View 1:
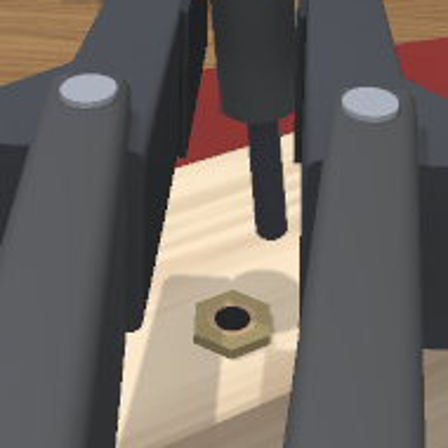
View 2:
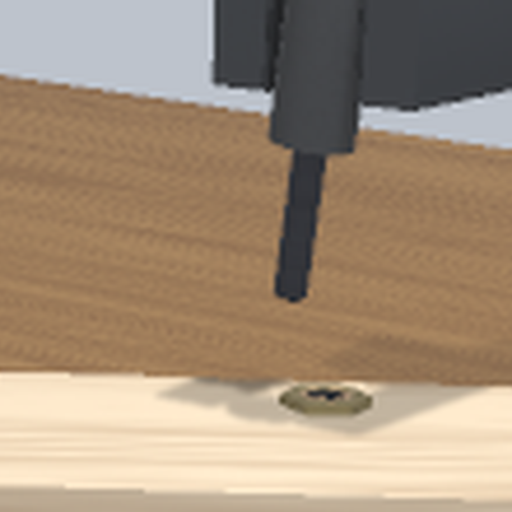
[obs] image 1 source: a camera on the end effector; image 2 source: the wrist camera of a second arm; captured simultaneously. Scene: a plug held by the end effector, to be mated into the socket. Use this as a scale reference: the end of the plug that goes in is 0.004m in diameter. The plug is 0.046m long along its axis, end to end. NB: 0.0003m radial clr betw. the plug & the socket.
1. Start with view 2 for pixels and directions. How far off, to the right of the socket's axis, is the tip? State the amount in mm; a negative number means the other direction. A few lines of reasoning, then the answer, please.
Tip at (289, 298), socket at (326, 394)
Gap along the axis ≈ 11.0 mm
Pushed straight in, it lands at (285, 391)
Its miss has a component of 41.2 px to the left
Scale that way ≈ 8.58 px/mm
Offset = 41.2 / 8.58 = 4.8 mm
So: -4.8
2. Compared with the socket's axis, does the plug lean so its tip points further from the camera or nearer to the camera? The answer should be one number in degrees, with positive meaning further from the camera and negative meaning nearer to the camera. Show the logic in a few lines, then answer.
If it were straight, the plug would be seen about 77° from end-on
It's seen about 74° from end-on
Its back end leans 77 - 74 = 3° nearer to the camera, so its tip points further from the camera
So: 3
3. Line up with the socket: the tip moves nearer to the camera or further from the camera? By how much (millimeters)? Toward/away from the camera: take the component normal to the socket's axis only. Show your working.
View 2: tip at (289, 298), socket at (326, 394)
View 1: tip at (272, 233), socket at (232, 318)
Let g be the gap along the axis, d the offset away from view 2's camera, and s the offset to the right in view 2
s ≈ -4.8 mm
In view 2 it looks 10.8 mm out along the axis: 0.97 g + 0.25 d = 10.8
In view 1 it looks 9.5 mm out along the axis: 0.78 g - 0.56 d - 0.28 s = 9.5
Solving: g = 11.0 mm, d = 0.7 mm
So: 0.7 mm nearer
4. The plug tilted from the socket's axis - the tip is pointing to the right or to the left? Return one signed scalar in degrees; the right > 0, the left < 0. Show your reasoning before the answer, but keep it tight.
Tip at (289, 298)
30 mm back along its center line: (326, 36)
If it were straight, that would be at (301, 32)
The difference has a component of 25.2 px to the right
At about 8.99 px/mm, that's 25.2 / 8.99 = 2.8 mm
Its back end leans asin(2.8 / 30) = 5° that way, so its tip points to the left
So: -5
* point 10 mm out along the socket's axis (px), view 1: (234, 247)
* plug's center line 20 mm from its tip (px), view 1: (259, 86)
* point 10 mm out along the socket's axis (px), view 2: (330, 309)
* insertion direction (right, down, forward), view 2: [-0.04, 0.93, 0.38]
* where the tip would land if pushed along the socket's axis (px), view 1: (269, 311)
